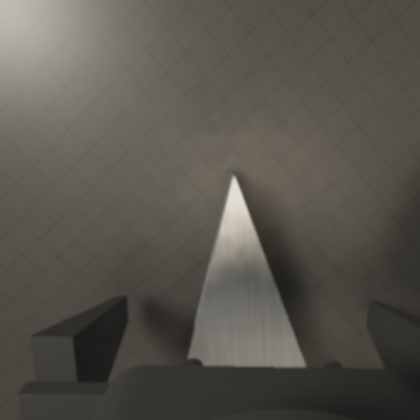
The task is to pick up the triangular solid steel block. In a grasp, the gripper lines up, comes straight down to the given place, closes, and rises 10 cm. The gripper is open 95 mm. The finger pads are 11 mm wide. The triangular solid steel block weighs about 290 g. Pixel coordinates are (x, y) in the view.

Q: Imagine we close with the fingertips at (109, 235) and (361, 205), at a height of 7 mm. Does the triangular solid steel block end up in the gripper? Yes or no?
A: Yes
